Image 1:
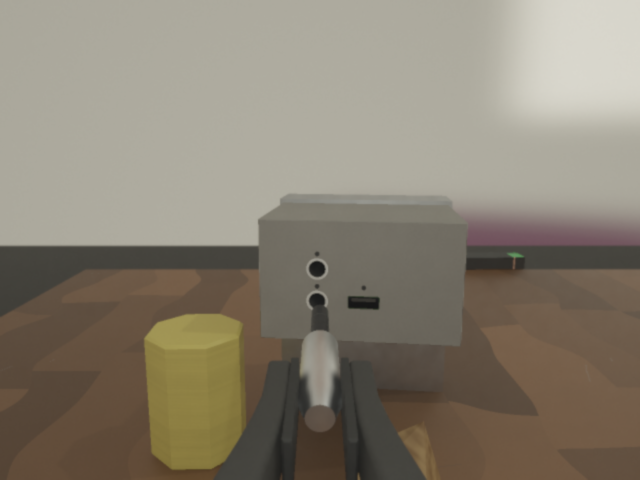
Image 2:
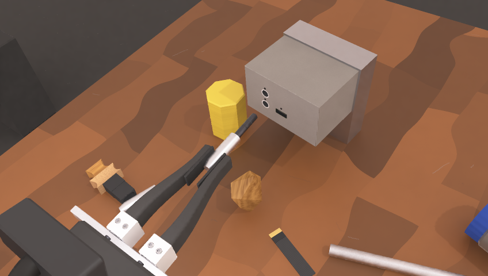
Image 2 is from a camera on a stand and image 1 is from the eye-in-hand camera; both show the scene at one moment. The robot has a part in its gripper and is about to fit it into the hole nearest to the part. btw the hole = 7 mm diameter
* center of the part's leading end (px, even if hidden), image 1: (320, 311)
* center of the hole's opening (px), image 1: (317, 301)
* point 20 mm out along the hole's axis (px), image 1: (310, 317)
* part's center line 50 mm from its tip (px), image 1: (320, 378)
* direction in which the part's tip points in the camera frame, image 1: [0.00, -0.23, 0.97]
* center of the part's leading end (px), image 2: (255, 115)
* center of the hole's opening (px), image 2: (265, 104)
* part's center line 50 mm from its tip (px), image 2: (221, 153)
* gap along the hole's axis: 17.8 mm
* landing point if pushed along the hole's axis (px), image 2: (268, 104)
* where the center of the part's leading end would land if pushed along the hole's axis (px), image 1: (324, 297)
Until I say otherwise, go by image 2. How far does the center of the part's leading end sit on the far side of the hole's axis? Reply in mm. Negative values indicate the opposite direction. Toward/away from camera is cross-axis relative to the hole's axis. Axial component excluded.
-3.1
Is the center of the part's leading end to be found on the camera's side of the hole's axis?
yes
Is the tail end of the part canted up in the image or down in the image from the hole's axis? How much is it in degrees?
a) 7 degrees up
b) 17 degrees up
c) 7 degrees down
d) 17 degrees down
c
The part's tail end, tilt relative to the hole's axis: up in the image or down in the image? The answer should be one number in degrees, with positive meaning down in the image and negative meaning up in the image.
7
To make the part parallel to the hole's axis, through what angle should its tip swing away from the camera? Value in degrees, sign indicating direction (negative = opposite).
-1
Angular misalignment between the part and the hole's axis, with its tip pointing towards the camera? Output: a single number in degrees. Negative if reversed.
-1
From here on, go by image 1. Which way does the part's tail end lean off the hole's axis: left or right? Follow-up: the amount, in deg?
right, 7 degrees
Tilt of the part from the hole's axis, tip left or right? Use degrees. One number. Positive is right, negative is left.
-7
